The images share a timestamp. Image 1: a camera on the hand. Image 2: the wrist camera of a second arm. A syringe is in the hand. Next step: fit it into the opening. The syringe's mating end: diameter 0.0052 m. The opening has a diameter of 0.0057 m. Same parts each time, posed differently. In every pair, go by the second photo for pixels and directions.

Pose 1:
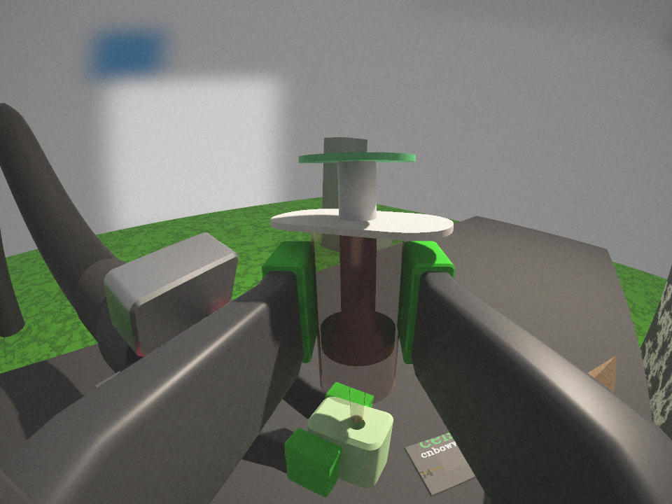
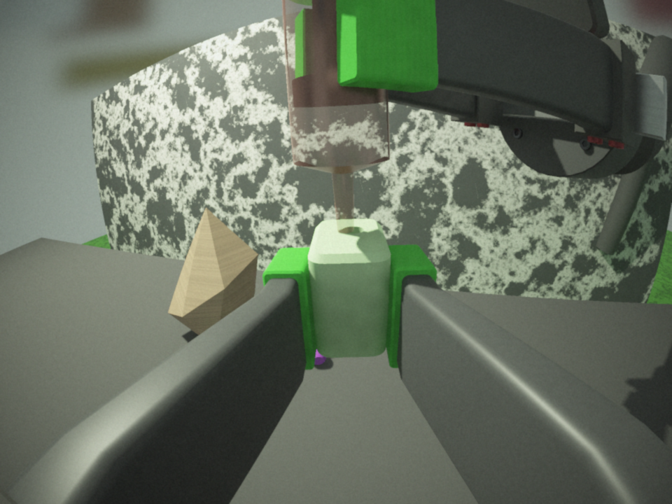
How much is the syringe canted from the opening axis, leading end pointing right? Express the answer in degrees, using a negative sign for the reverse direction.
1
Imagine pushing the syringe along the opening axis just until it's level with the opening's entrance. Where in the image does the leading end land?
(345, 231)
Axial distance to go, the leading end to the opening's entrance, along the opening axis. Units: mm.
0.2 mm

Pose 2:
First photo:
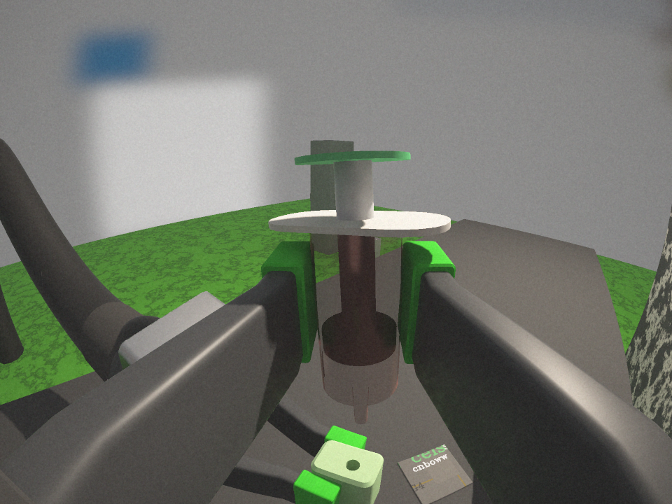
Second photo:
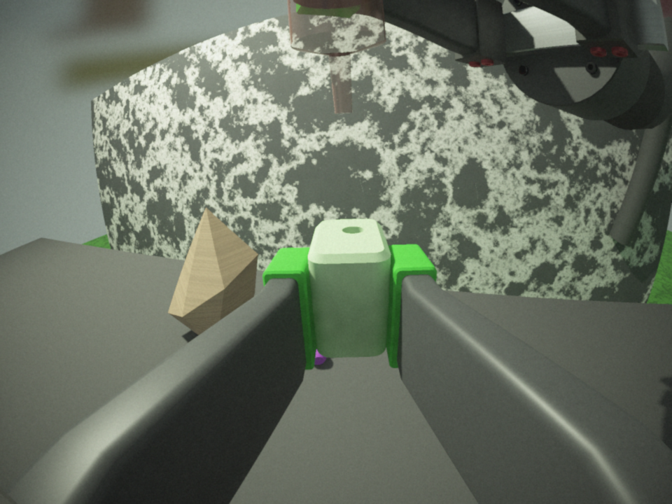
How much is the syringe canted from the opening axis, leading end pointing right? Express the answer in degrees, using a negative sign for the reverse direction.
2
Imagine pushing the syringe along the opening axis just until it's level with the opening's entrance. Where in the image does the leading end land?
(347, 226)
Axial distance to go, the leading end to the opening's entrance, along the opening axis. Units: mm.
29.2 mm

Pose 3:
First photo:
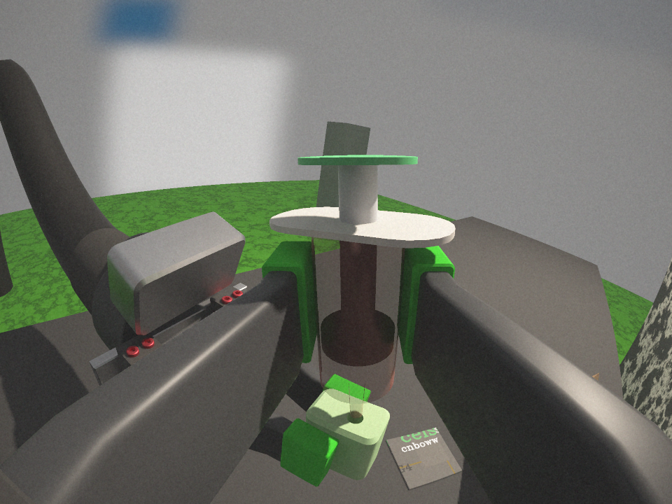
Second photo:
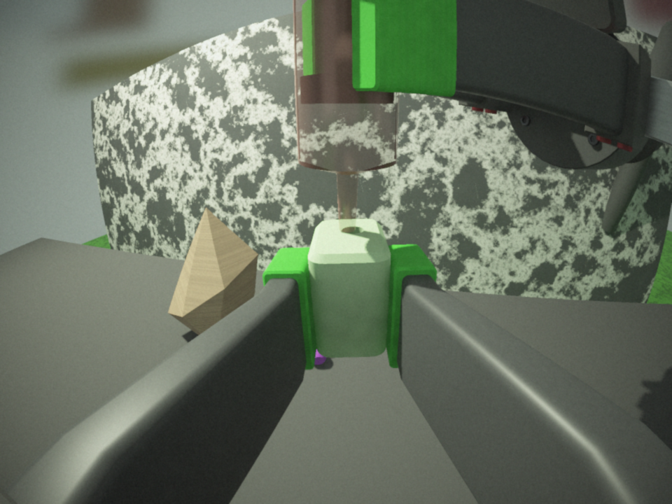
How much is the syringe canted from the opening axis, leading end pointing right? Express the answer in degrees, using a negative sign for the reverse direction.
-2
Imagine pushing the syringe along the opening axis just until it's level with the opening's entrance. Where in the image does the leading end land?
(347, 230)
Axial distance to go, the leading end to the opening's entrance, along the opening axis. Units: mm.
0.4 mm
